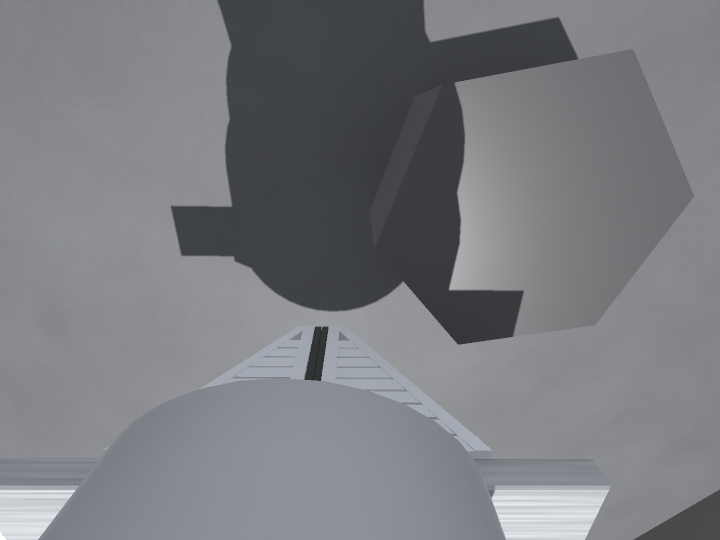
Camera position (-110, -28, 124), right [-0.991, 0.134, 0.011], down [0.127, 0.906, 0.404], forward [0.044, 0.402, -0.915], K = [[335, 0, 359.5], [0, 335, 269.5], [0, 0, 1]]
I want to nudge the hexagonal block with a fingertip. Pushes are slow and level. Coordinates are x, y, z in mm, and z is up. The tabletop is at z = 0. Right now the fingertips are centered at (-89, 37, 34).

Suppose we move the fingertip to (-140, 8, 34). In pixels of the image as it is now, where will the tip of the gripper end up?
(478, 244)

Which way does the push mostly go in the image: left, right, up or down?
right

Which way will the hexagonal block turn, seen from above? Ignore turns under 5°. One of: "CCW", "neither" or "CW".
neither

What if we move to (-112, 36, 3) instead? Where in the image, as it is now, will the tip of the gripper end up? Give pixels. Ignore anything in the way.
(383, 292)

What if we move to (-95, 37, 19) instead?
(341, 321)

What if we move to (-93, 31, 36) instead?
(329, 336)

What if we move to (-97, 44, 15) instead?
(348, 330)

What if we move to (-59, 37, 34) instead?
(231, 359)
